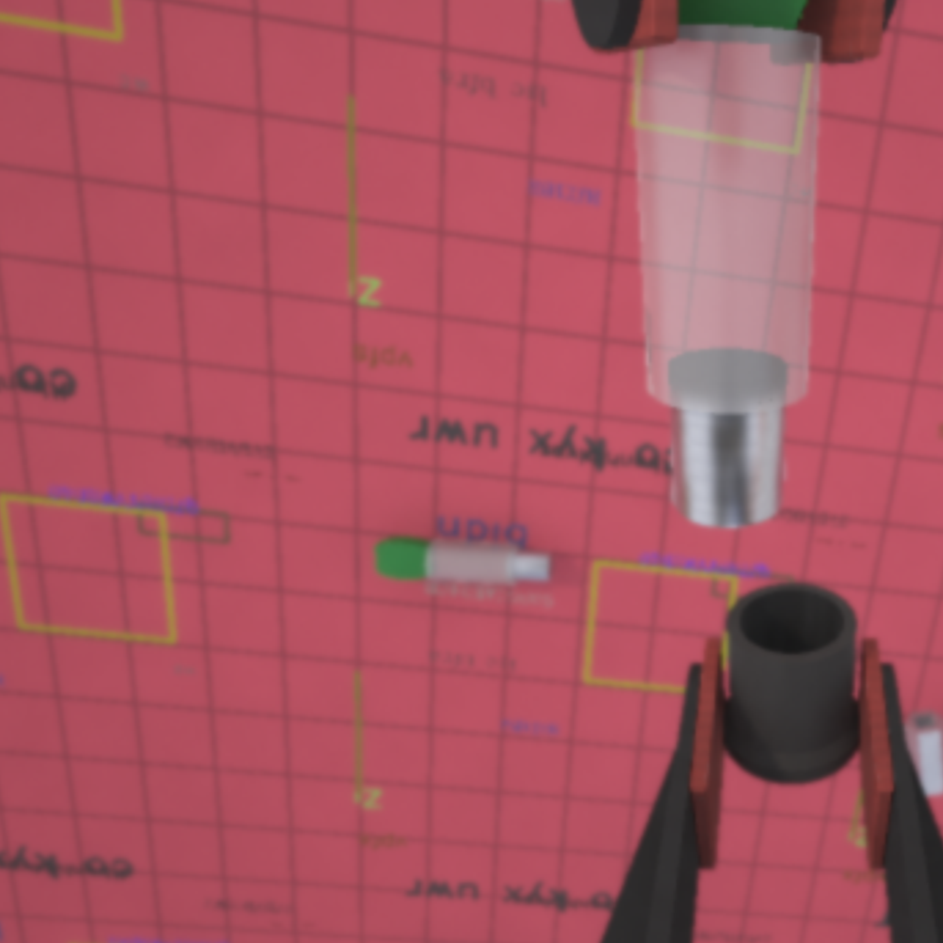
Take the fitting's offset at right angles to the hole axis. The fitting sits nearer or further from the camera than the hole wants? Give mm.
Nearer, 4 mm.

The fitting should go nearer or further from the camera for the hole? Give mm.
Further, 4 mm.

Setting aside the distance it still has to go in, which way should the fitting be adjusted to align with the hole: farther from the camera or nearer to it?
Farther

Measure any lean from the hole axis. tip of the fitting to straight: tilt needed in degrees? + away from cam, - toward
+2°

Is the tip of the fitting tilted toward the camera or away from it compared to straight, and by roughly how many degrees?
Toward the camera, 2°

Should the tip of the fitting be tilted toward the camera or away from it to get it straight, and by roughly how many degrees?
Away from the camera, 2°

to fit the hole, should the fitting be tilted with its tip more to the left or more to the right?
right

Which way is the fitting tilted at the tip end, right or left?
Left

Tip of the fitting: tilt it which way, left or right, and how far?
2° to the right

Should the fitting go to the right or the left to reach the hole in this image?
The right
